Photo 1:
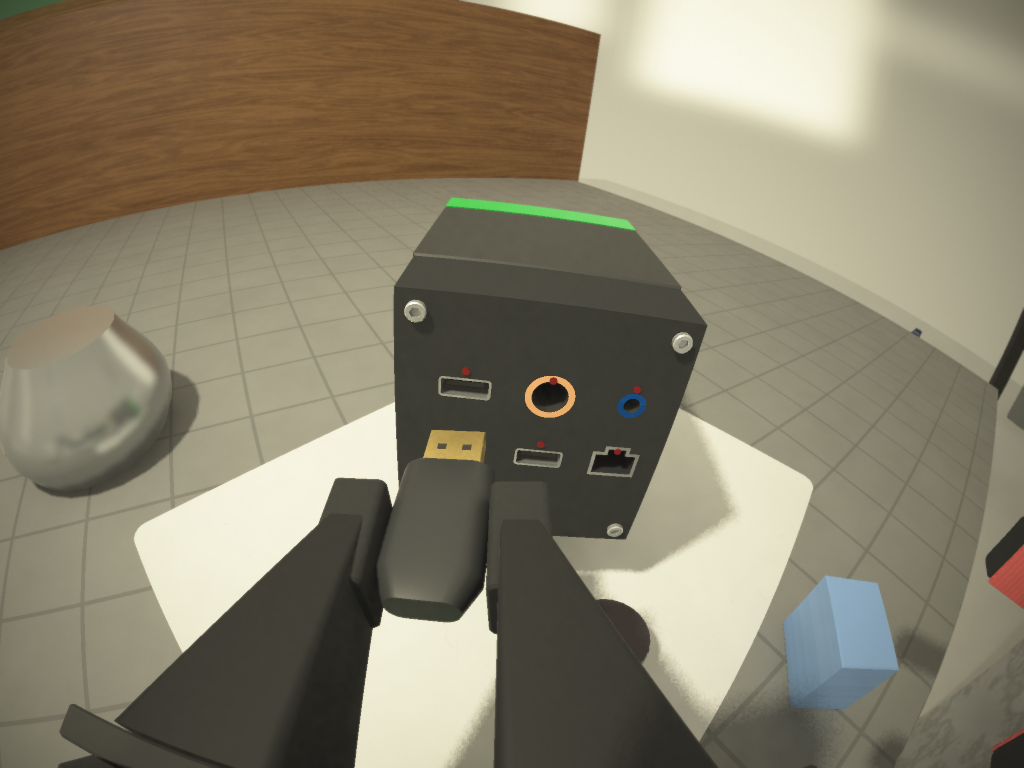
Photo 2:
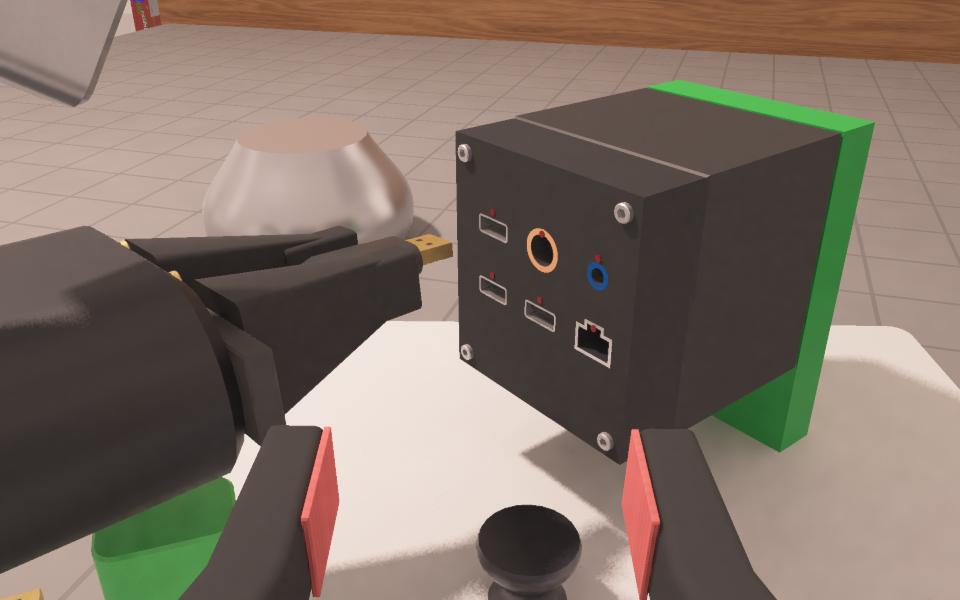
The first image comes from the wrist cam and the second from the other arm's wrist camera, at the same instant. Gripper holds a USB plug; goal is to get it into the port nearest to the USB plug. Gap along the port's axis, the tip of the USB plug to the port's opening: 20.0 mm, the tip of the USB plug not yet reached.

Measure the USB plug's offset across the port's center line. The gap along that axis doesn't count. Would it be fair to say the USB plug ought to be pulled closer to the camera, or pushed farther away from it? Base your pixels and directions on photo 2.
pushed

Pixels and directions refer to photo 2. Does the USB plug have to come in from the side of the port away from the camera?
No

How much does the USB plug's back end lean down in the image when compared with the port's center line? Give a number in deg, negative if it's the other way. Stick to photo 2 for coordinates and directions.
-1

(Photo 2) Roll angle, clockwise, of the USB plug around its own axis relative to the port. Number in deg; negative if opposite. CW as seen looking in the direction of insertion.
-7

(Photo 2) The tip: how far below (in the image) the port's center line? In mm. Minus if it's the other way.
0
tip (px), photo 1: [458, 438]
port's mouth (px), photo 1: [464, 388]
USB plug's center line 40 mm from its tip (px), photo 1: [425, 590]
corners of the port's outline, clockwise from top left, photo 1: [441, 377], [489, 383], [487, 398], [440, 393]
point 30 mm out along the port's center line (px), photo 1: [450, 468]
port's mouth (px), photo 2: [493, 228]
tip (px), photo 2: [441, 245]
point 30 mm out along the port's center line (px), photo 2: [411, 253]
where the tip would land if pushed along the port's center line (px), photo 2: [494, 228]
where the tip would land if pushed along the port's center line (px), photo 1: [467, 388]
